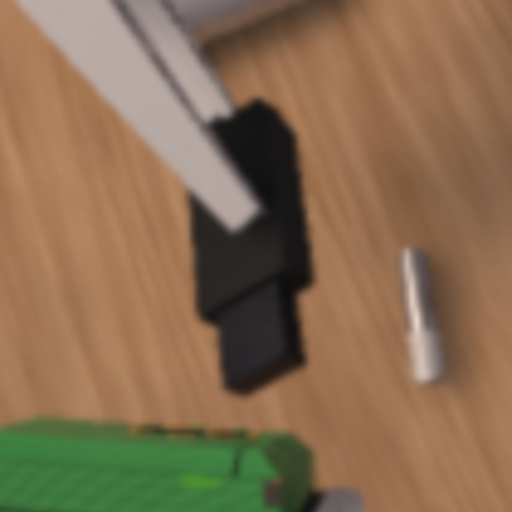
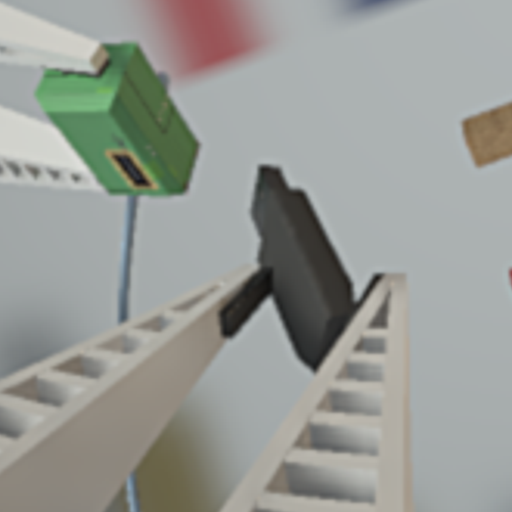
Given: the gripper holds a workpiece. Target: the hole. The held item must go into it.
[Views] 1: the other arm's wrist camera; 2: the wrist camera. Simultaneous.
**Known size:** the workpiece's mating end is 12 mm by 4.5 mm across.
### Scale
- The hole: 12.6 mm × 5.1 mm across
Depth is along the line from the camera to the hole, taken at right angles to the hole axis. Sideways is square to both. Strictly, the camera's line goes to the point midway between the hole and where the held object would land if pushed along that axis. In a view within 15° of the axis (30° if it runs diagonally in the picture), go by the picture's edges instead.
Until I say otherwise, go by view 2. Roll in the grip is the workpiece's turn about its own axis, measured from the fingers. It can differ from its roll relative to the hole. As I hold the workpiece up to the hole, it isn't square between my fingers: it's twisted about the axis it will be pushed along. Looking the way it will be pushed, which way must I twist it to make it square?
Counterclockwise

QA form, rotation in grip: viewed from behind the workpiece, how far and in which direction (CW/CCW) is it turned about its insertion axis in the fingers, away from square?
22.3° CW

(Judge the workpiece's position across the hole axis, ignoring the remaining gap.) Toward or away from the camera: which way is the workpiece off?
Toward the camera

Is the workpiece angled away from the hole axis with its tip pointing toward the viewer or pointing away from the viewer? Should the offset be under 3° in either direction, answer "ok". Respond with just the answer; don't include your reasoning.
Away

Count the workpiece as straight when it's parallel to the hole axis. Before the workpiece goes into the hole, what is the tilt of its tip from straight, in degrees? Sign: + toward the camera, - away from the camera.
-29.0°

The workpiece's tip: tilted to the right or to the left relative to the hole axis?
Left

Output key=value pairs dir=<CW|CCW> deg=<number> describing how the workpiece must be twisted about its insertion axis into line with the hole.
dir=CCW deg=31.3

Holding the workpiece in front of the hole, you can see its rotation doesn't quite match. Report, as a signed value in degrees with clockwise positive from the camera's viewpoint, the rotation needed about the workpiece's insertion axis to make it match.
-31.3 degrees
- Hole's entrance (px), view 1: (193, 432)
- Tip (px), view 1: (264, 378)
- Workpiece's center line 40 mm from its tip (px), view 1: (240, 146)
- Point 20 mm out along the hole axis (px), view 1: (195, 249)
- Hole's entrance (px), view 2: (131, 170)
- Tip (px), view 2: (264, 189)
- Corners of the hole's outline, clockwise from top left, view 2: (108, 152), (128, 152), (154, 187), (135, 187)
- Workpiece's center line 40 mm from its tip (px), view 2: (327, 328)
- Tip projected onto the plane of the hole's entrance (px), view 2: (267, 174)
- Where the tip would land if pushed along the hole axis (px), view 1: (264, 406)

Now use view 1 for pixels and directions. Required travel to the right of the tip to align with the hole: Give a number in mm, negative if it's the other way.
-9

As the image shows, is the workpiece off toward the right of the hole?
Yes
